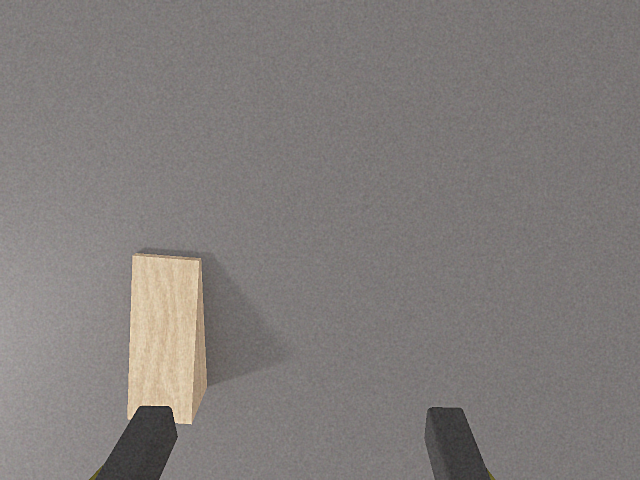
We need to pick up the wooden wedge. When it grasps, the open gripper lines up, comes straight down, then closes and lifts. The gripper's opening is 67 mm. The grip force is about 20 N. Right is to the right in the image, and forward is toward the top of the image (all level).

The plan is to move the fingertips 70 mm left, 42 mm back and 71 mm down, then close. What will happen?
It's held firmly, and lifts cleanly.

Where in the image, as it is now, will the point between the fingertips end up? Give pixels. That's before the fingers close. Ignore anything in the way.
(167, 366)

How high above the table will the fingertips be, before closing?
15 mm

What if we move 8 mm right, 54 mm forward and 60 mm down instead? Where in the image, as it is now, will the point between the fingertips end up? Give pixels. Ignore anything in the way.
(331, 176)
